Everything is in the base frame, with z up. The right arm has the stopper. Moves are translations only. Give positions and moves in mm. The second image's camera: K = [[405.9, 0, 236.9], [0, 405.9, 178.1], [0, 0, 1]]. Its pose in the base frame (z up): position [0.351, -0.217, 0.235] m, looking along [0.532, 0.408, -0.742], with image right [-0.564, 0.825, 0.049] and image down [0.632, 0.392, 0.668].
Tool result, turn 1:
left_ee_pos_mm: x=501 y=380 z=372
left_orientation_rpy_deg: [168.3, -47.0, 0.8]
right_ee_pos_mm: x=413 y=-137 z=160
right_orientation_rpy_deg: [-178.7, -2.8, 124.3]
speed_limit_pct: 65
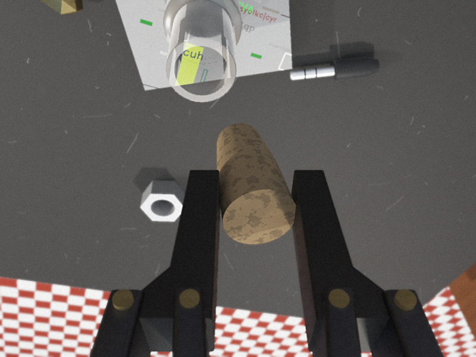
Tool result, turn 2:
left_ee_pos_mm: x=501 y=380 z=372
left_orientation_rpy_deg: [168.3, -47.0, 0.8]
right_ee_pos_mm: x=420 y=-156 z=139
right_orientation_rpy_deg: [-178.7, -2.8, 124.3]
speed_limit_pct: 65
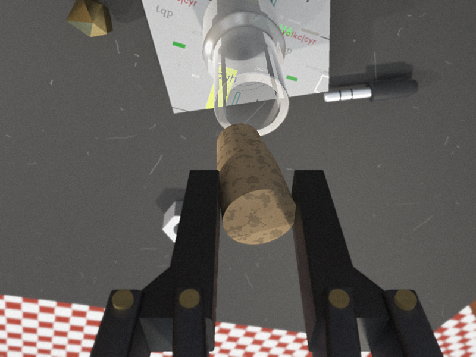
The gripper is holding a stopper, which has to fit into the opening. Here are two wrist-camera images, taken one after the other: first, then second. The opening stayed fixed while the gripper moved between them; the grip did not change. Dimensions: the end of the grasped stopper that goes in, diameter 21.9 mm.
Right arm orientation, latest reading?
[-178.7, -2.8, 124.3]

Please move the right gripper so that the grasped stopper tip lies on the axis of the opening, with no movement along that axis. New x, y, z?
x=409 y=-156 z=139
